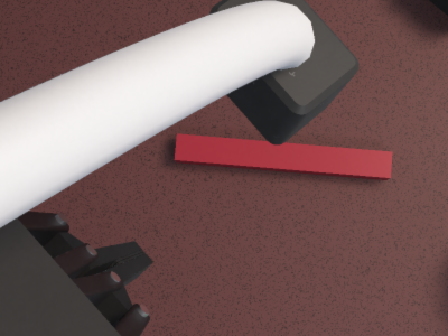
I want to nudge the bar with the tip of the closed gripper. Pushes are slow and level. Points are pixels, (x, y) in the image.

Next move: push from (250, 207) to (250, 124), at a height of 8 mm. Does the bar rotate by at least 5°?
Yes
